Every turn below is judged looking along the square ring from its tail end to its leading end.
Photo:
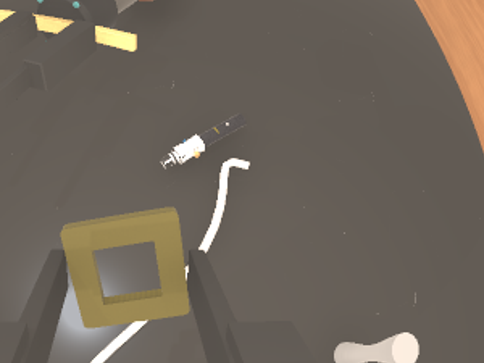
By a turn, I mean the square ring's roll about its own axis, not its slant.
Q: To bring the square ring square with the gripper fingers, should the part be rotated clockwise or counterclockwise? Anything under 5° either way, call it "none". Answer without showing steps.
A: Clockwise

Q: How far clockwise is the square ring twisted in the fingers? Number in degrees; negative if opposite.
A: -10
